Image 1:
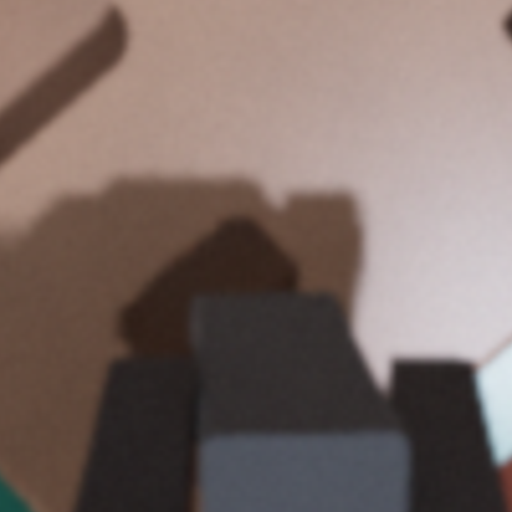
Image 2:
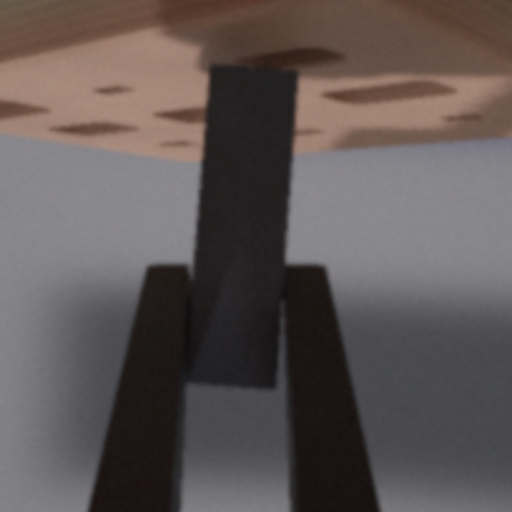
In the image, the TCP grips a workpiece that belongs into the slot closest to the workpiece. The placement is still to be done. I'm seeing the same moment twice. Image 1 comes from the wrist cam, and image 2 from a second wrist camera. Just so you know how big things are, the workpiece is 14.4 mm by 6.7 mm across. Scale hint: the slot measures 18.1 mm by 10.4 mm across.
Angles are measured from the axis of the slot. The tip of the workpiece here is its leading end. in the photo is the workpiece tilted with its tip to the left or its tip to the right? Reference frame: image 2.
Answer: right

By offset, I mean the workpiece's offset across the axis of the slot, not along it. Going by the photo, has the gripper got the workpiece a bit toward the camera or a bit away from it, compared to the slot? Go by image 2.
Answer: A bit toward the camera, 1.9 mm.

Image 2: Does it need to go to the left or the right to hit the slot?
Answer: right

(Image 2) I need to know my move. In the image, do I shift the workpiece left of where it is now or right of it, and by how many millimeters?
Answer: Right of it, 5.6 mm

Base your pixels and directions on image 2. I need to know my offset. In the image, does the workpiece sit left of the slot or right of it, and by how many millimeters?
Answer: Left of it, 5.6 mm
